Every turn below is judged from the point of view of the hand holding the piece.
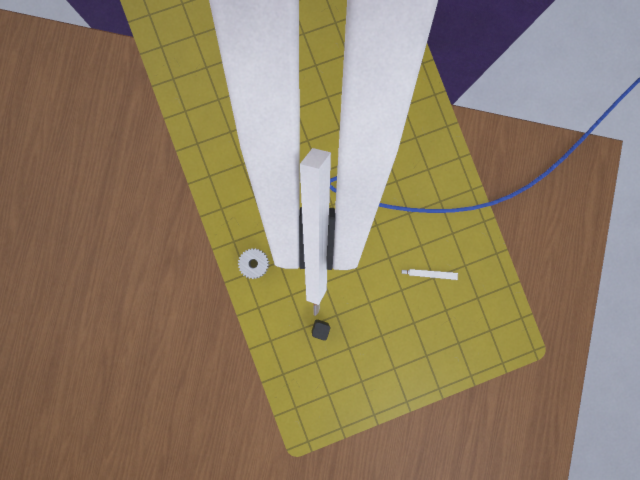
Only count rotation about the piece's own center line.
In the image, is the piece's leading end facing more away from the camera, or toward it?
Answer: away
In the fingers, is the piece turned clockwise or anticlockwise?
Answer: clockwise
